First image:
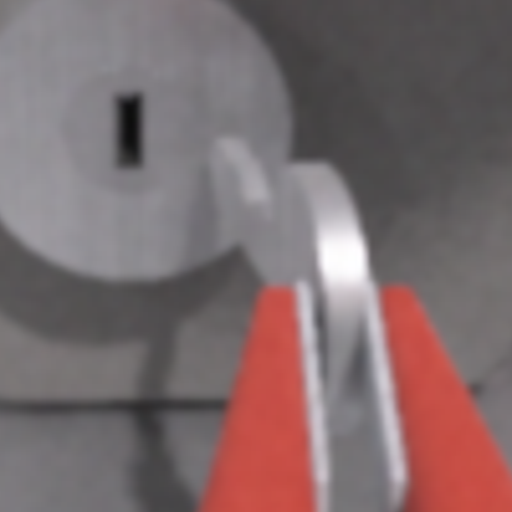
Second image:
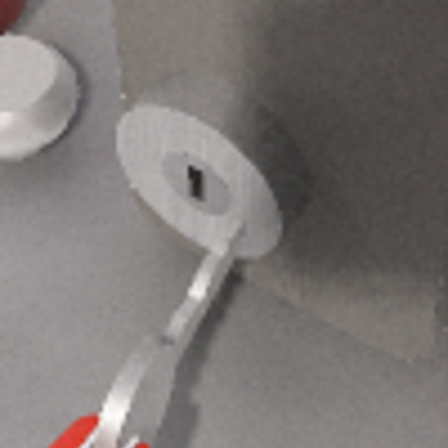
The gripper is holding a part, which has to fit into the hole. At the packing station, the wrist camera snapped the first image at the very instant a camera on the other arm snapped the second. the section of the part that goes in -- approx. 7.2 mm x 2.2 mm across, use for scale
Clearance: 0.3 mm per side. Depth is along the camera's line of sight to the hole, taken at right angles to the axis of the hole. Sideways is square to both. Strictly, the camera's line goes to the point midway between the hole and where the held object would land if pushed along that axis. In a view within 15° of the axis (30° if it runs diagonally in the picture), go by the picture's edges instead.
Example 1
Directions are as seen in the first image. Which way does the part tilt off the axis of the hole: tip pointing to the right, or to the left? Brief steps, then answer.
Tip at (221, 158)
30 mm back along its center line: (292, 263)
If it were straight, that would be at (224, 289)
The difference has a component of 67.1 px to the right
At about 11.92 px/mm, that's 67.1 / 11.92 = 5.6 mm
Its back end leans asin(5.6 / 30) = 11° that way, so its tip points to the left
Answer: Left
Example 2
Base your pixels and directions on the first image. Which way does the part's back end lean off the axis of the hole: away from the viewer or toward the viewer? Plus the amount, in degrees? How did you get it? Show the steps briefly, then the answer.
Tip at (221, 158)
30 mm back along its center line: (292, 263)
If it were straight, that would be at (224, 289)
The difference has a component of 25.1 px toward the viewer
At about 10.94 px/mm, that's 25.1 / 10.94 = 2.3 mm
Its back end leans asin(2.3 / 30) = 4° that way, so its tip points away from the viewer
Answer: Toward, 4°
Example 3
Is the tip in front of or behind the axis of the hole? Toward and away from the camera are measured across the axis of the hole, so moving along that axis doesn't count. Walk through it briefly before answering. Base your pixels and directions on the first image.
The first image: tip at (221, 158), hole at (129, 130)
The second image: tip at (238, 224), hole at (196, 183)
Let g be the gap along the axis, d the offset away from the first image's camera, and s the offset to the right in the first image
s ≈ 9.0 mm
In the first image it looks 1.9 mm out along the axis: 0.36 g + 0.93 d - 0.05 s = 1.9
In the second image it looks 0.6 mm out along the axis: 0.86 g + 0.47 d - 0.2 s = 0.6
Solving: g = 1.8 mm, d = 1.8 mm
Answer: Behind
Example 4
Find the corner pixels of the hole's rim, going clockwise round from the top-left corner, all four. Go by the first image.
(113, 93), (142, 93), (144, 167), (116, 168)
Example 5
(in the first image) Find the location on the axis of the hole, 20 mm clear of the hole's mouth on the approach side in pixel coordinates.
(122, 211)
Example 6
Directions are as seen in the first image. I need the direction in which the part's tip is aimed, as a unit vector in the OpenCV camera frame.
[-0.19, -0.23, 0.95]
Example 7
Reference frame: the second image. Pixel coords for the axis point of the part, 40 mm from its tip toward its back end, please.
(129, 421)
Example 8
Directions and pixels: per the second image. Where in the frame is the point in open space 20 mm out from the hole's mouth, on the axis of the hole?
(121, 270)
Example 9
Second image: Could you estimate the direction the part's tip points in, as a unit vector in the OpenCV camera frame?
[0.36, -0.78, 0.51]
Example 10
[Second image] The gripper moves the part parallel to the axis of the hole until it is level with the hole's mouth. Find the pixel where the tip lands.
(244, 217)
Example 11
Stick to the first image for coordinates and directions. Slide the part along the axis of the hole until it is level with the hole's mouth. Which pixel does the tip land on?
(221, 152)
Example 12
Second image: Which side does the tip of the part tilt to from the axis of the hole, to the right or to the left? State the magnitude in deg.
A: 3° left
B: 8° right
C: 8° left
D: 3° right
C
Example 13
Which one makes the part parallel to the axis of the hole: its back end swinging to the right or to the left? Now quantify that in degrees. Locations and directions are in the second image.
Left, 8°
